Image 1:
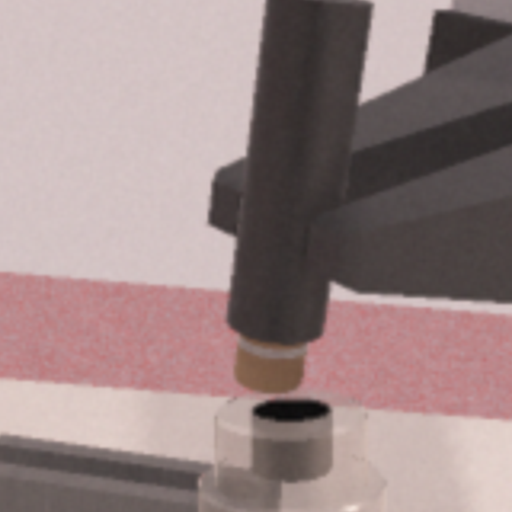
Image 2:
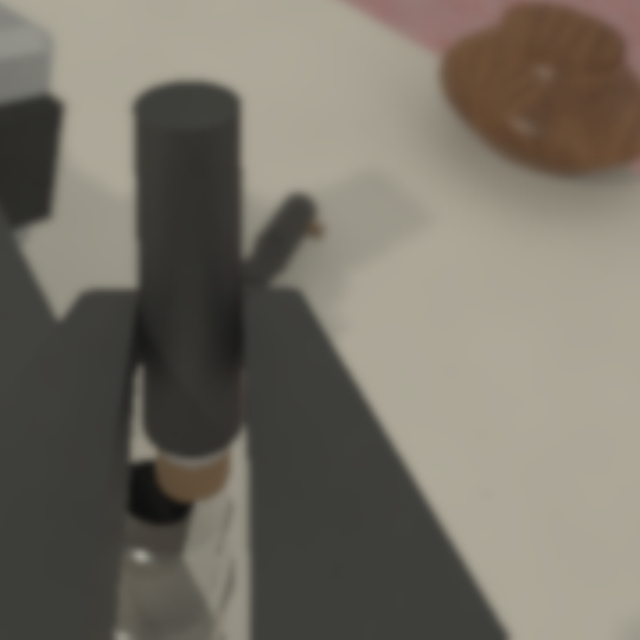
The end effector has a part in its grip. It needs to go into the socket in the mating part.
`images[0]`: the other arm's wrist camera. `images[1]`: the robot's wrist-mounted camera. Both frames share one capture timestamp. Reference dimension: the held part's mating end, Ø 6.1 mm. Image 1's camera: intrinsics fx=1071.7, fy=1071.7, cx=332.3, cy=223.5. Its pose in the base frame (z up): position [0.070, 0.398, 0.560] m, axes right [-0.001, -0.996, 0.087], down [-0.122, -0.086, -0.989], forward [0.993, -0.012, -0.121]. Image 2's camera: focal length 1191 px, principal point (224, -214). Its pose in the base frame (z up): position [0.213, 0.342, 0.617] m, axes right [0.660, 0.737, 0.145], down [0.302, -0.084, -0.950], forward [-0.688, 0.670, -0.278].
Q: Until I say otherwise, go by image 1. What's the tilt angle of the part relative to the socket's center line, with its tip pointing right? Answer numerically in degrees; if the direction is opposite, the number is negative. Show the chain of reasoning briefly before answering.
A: Tip at (267, 379)
30 mm back along its center line: (315, 35)
If it were straight, that would be at (264, 29)
The difference has a component of 49.5 px right
At about 12.3 px/mm, that's 49.5 / 12.3 = 4.0 mm
Its tail end leans asin(4.0 / 30) = 8° that way, so its tip points left
=> -8
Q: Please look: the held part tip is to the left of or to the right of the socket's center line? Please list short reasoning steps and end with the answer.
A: Tip at (267, 379), socket at (291, 409)
Gap along the axis ≈ 2.2 mm
Pushed straight in, it lands at (267, 403)
Its miss has a component of 23.7 px left
Scale that way ≈ 11.56 px/mm
Offset = 23.7 / 11.56 = 2.1 mm
=> Left
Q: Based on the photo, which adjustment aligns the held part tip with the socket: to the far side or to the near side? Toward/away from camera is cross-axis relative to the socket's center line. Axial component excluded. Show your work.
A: Image 1: tip at (267, 379), socket at (291, 409)
Image 2: tip at (194, 474), socket at (155, 491)
Let g be the gap along the axis, d the offset away from image 1's camera, and s the offset to the right in image 1
s ≈ -2.0 mm
In image 1 it looks 2.7 mm out along the axis: 0.95 g + 0.3 d = 2.7
In image 2 it looks 2.8 mm across the axis (right is positive): 0.79 d - 0.61 s = 2.8
Solving: g = 2.2 mm, d = 2.0 mm
=> Near side
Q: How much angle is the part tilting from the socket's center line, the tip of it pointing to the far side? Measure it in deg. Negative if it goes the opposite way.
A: 9
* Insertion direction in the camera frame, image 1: [0.00, 0.99, 0.13]
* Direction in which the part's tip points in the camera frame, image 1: [-0.14, 0.95, 0.29]
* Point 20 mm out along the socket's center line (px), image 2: (202, 282)
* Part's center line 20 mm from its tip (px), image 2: (190, 257)
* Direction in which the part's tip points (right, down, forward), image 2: [0.01, 0.98, 0.20]
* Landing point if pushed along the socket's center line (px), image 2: (189, 496)
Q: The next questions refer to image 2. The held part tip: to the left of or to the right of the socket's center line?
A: Right
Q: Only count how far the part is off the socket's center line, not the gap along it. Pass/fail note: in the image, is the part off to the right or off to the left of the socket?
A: Off to the right
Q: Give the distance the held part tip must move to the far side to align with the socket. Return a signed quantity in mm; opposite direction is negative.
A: -0.5
